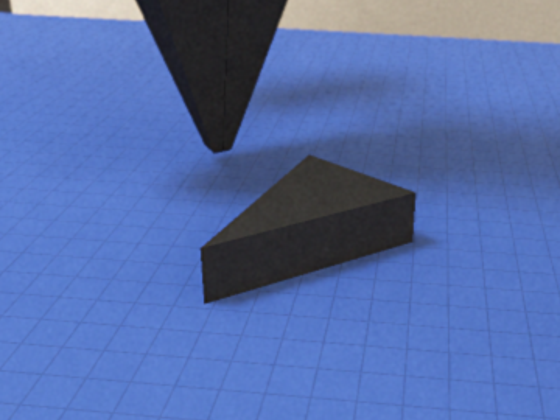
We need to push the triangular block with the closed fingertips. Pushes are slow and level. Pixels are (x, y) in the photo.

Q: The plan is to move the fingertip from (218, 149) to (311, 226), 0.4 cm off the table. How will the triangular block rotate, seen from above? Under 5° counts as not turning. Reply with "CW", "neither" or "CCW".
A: CW
